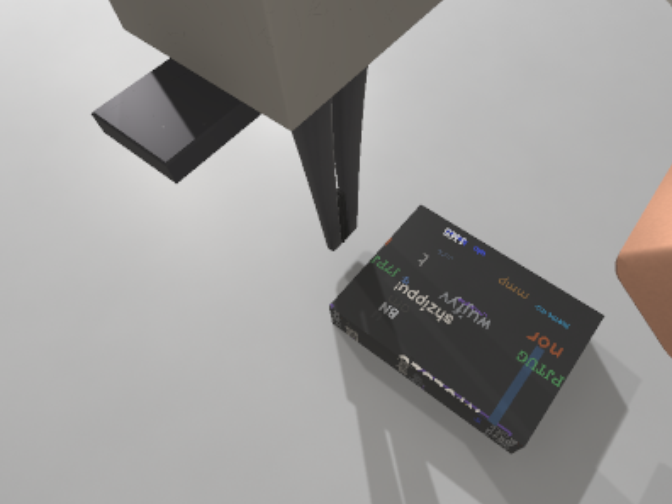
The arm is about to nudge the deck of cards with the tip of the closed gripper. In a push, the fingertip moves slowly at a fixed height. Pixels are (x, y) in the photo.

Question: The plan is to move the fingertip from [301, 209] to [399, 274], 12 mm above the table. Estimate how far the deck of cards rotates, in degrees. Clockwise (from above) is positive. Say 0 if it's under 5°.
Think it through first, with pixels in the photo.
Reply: In the photo, it goes mostly right.
The center of mass is at [462, 319].
The push's line passes through the center of mass.
Pushing right, through the center of mass, slides it with almost no turn.
Answer: 0
